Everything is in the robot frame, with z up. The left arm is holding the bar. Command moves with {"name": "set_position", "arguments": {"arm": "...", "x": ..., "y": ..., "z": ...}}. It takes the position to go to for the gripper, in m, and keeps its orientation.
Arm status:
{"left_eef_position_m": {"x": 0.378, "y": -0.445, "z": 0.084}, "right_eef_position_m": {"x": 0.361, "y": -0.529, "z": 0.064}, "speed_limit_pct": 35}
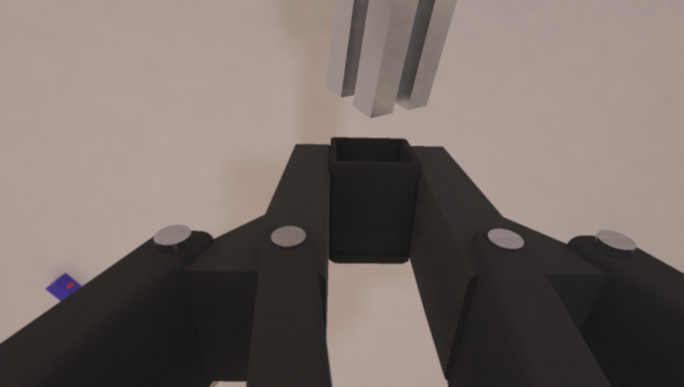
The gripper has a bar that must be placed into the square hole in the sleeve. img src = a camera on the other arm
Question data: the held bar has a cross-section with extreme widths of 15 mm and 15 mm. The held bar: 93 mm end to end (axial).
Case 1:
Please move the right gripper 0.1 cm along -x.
{"name": "set_position", "arguments": {"arm": "right", "x": 0.360, "y": -0.529, "z": 0.064}}
